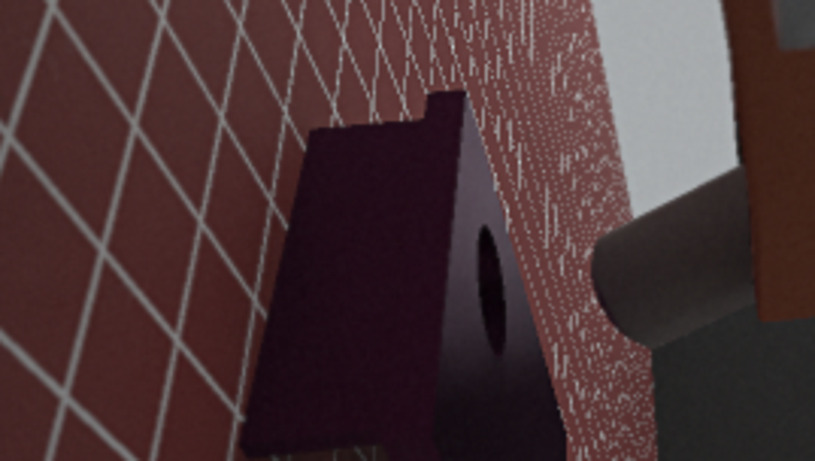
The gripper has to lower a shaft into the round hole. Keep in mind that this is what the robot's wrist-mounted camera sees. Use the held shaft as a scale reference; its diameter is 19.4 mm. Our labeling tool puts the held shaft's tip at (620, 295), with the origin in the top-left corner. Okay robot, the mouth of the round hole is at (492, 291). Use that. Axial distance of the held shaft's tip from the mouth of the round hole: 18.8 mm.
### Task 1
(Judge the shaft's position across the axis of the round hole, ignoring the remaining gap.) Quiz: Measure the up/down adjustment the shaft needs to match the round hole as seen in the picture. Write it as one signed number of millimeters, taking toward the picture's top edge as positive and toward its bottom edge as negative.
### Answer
+2.8 mm

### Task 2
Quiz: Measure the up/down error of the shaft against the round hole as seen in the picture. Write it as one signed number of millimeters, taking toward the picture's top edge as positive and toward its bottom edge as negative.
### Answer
-2.8 mm

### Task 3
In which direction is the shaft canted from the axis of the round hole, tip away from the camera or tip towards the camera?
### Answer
Away

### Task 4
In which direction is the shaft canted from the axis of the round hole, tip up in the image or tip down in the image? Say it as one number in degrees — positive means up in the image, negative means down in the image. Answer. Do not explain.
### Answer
-18

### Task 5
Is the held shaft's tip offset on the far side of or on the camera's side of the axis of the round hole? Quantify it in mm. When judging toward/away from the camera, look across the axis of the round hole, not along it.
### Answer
Hard to tell from this view: somewhere between 3.0 mm to the camera's side and 8.0 mm to the far side. A closer look or another angle would help.

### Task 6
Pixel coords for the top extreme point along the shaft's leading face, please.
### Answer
(602, 251)

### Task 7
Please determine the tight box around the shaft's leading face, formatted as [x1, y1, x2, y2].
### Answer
[590, 251, 649, 341]

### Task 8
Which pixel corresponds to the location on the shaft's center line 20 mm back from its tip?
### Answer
(729, 243)

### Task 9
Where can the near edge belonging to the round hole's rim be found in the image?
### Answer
(478, 291)

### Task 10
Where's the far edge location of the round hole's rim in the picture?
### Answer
(504, 290)

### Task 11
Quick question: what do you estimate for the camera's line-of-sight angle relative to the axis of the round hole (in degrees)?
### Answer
79 degrees

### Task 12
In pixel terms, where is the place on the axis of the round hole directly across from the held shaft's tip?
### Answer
(616, 278)

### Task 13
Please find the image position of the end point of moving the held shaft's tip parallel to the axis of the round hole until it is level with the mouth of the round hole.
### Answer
(498, 308)

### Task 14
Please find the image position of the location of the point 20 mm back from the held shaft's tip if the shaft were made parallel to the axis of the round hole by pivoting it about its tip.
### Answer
(748, 282)
